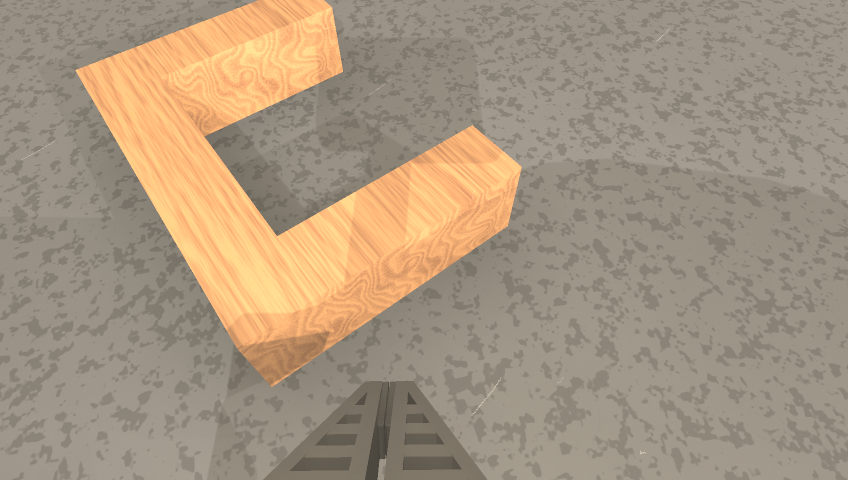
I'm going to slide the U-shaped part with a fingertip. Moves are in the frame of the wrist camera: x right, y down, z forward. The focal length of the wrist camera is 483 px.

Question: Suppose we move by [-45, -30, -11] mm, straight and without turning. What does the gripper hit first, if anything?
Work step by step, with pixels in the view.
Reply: Path of the gripper's tip: [389, 397] to [208, 289]
Height above the table: 25 mm to 51 mm
Nothing is in the way.
Answer: Nothing

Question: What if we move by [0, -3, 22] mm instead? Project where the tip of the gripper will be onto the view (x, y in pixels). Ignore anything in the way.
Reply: [395, 365]
